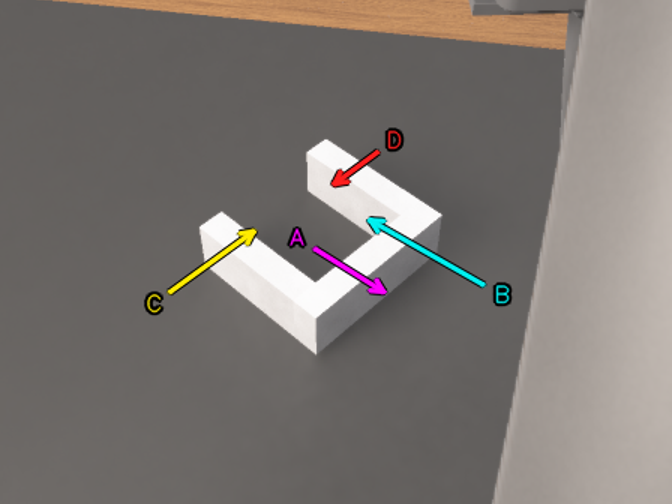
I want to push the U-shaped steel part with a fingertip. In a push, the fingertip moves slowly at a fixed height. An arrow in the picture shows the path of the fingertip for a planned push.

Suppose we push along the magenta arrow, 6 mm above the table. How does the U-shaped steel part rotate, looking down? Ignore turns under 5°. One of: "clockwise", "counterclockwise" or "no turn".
no turn
